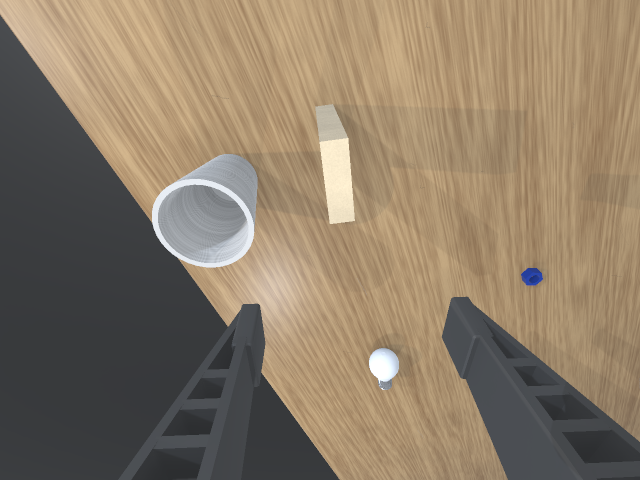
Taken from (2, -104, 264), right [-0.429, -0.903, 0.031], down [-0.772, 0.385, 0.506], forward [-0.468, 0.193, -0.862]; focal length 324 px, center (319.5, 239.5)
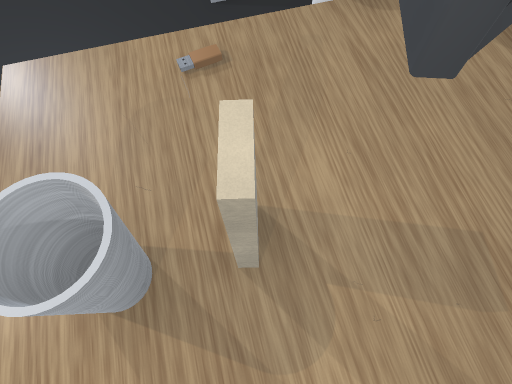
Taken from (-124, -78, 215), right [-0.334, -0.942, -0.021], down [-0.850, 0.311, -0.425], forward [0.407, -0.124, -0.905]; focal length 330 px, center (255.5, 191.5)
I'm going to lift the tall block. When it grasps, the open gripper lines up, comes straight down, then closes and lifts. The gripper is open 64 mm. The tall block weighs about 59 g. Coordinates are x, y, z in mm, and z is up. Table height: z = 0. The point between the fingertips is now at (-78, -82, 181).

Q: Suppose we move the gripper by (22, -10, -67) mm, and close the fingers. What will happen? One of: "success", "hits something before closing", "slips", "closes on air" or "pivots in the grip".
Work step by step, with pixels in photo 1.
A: Open fingertips: (274, 187) and (405, 183)
Their height above the table: 114 mm
Way in: clear.
Between the pads: nothing. They close 4 mm short of it.
Answer: closes on air

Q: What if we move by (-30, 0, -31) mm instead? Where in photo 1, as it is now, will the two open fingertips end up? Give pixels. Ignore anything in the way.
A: (303, 316) and (437, 312)

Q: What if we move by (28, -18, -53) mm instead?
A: (281, 180) and (426, 176)
